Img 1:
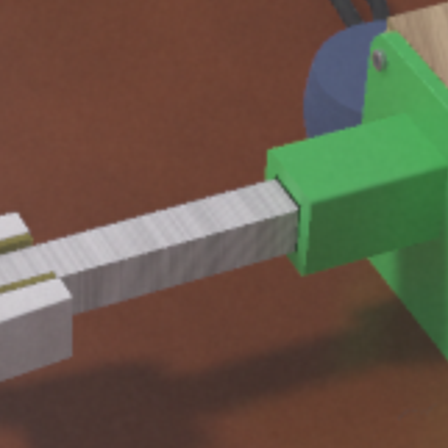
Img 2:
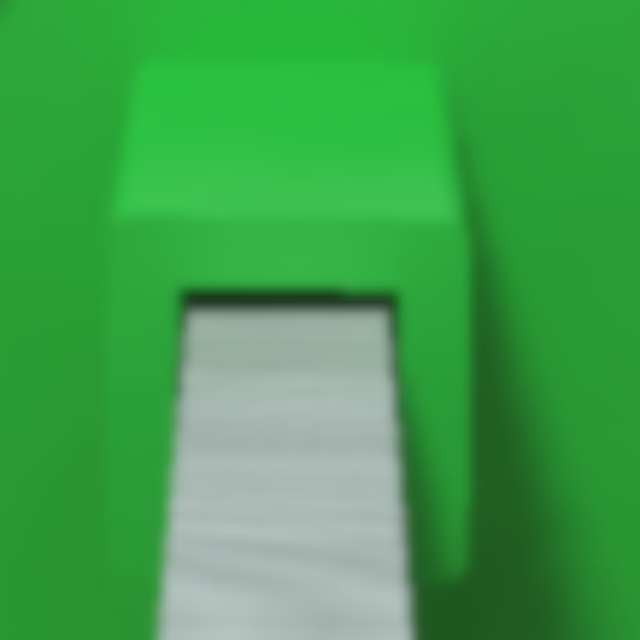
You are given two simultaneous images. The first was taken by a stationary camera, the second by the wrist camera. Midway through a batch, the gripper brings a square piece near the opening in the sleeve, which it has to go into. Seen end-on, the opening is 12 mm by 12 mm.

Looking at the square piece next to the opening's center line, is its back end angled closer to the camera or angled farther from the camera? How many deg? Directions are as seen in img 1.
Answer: 0.2° farther

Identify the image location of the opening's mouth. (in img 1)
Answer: [286, 213]

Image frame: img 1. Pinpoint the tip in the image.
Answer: [284, 215]

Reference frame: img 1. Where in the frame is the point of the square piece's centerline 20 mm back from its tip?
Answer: [196, 240]

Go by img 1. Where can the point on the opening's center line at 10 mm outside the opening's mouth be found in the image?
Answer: [241, 225]

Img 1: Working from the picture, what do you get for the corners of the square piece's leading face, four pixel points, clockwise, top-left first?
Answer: [274, 179], [298, 209], [295, 251], [271, 221]

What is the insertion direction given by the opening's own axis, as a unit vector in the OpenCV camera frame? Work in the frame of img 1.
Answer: [0.93, -0.29, 0.23]

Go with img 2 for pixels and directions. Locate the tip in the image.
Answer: [286, 410]

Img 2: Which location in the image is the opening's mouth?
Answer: [287, 399]

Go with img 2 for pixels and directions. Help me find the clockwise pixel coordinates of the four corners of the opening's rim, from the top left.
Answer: [178, 286], [398, 289], [397, 511], [176, 508]

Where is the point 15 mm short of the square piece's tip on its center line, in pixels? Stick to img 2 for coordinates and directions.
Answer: [285, 522]

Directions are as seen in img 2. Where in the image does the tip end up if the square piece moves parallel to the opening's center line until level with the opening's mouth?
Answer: [286, 409]

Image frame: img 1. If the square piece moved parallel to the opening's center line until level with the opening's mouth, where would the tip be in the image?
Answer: [285, 215]
